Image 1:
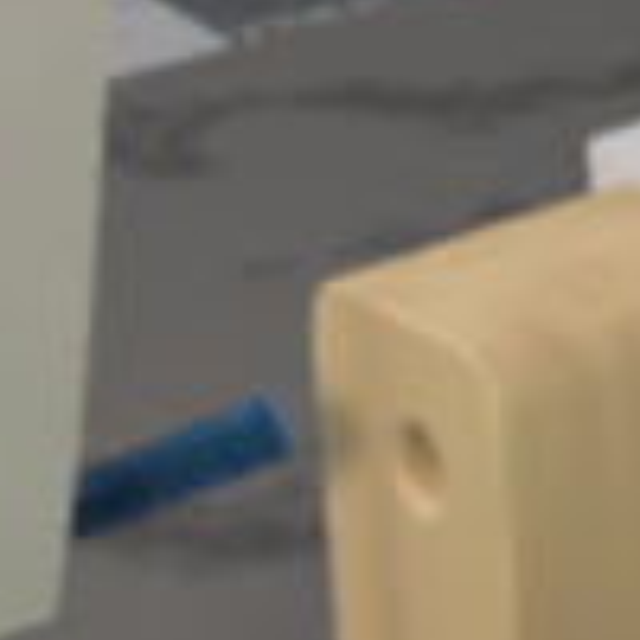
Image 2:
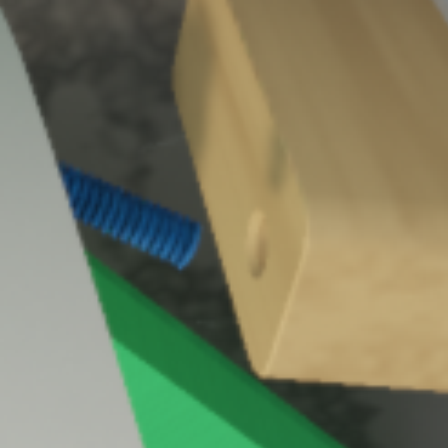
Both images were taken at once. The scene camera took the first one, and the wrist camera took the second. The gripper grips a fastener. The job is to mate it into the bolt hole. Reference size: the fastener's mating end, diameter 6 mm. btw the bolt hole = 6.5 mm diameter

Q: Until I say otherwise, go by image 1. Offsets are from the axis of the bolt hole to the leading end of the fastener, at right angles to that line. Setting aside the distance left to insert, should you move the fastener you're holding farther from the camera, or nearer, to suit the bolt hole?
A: Nearer

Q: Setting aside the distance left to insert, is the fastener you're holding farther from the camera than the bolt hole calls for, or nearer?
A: Farther

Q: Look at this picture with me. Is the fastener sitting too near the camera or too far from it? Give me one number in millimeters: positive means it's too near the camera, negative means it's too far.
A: -0.8 mm

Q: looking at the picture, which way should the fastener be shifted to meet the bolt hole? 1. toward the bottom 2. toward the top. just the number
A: 1

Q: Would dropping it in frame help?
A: Yes

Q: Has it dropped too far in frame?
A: No

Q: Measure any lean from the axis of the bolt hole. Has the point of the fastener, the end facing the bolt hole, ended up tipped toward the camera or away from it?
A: Toward the camera

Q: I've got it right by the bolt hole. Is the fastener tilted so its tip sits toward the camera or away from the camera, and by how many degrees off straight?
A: Tip toward the camera, 20°

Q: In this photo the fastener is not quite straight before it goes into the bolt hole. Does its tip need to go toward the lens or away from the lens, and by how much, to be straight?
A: Away from the lens, 20°
